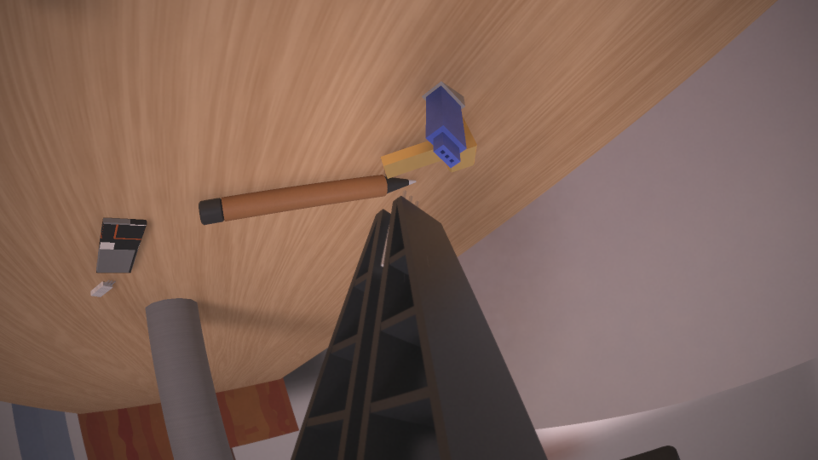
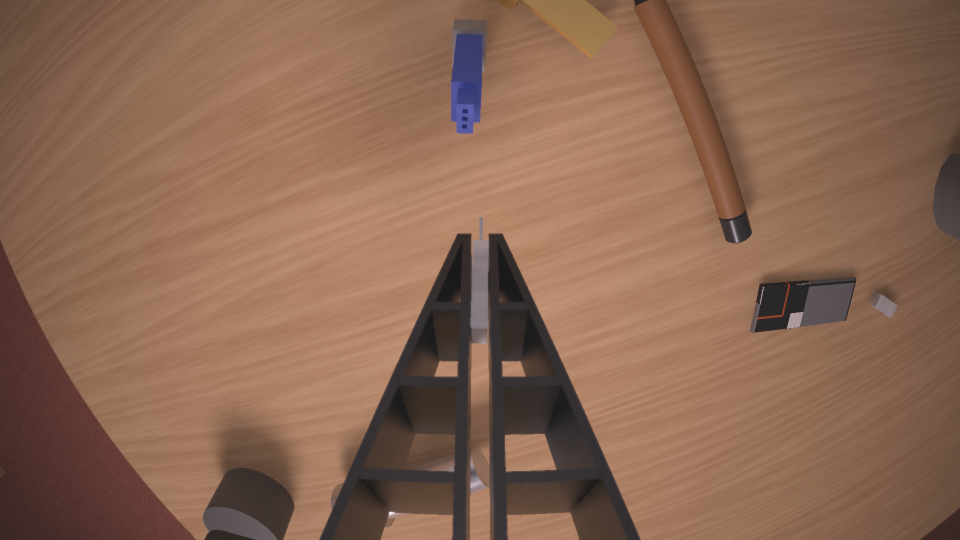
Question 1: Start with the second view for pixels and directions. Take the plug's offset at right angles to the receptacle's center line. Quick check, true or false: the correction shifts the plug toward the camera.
True

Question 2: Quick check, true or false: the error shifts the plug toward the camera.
False

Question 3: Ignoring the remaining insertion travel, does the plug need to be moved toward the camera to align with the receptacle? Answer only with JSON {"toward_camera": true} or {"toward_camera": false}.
{"toward_camera": true}

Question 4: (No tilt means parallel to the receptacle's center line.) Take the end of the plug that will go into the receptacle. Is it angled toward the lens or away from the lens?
Toward the lens

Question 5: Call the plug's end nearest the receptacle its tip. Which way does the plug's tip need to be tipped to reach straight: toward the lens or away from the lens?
Away from the lens, by 5°.

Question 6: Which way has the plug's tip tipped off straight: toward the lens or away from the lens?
Toward the lens, by 5°.

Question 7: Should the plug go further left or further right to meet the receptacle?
left

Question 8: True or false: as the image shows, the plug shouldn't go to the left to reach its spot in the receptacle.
False

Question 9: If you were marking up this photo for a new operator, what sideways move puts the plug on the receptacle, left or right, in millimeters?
Left, 5 mm
